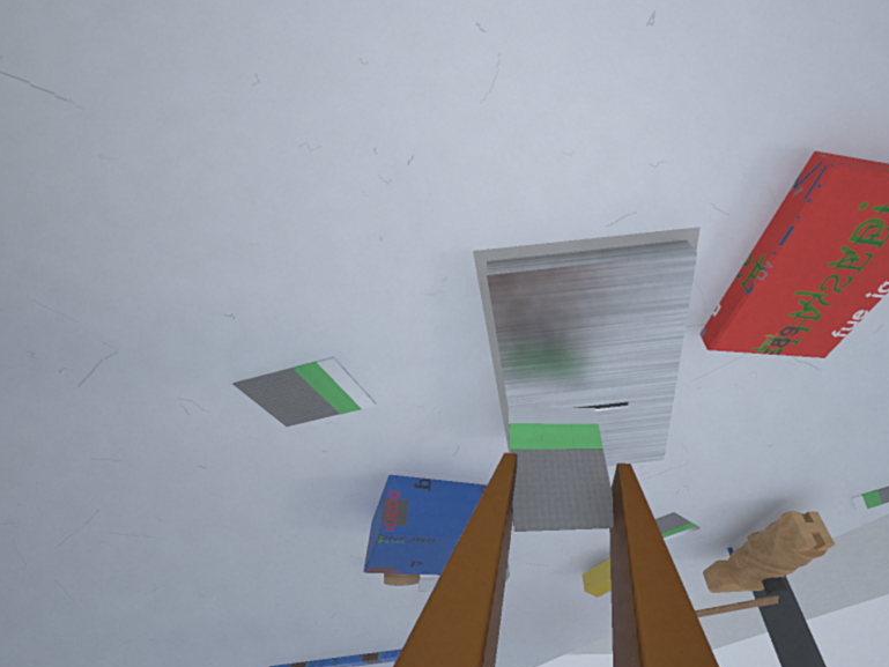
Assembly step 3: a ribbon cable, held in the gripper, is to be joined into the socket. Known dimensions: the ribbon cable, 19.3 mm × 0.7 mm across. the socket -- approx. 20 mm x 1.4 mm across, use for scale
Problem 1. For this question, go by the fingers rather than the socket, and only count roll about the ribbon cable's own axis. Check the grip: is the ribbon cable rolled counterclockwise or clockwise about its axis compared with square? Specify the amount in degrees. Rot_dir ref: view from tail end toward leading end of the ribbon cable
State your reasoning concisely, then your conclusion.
Across its leading end, its midline runs from x=508, y=408 to x=594, y=408
Square in the fingers, that would run from x=508, y=411 to x=595, y=406
So it's rolled about 7° clockwise
=> 7° clockwise

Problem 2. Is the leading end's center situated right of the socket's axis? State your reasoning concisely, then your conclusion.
Leading end at x=552, y=408, socket at x=586, y=409
Gap along the axis ≈ 3.9 mm
Pushed straight in, it lands at x=550, y=395
Its miss has a component of 33.1 px left
Scale that way ≈ 4.35 px/mm
Offset = 33.1 / 4.35 = 7.6 mm
=> no

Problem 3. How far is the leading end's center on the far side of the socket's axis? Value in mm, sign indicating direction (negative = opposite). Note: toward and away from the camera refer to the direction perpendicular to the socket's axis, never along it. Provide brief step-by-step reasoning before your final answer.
Leading end at x=552, y=408, socket at x=586, y=409
Gap along the axis ≈ 3.9 mm
Pushed straight in, it lands at x=550, y=395
Its miss has a component of 19.8 px towards the camera
Scale that way ≈ 3.06 px/mm
Offset = 19.8 / 3.06 = 6.5 mm
=> -6.5

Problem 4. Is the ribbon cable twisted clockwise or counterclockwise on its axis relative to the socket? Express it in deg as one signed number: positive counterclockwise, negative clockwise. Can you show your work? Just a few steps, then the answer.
Across its leading end, its midline runs from x=508, y=408 to x=594, y=408
Matched to the socket, that would run from x=508, y=413 to x=595, y=404
So it's rolled about 11° clockwise
=> -11

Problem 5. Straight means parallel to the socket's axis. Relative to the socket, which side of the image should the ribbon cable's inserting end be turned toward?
Left

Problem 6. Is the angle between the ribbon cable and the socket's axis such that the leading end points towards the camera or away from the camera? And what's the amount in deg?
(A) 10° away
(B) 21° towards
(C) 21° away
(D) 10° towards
D
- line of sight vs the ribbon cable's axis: 57°
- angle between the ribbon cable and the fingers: 13°
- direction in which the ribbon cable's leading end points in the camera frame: [-0.08, -0.73, 0.67]
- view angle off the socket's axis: 47°
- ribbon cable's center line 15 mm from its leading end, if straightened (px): x=560, y=465
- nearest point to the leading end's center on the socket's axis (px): x=589, y=421
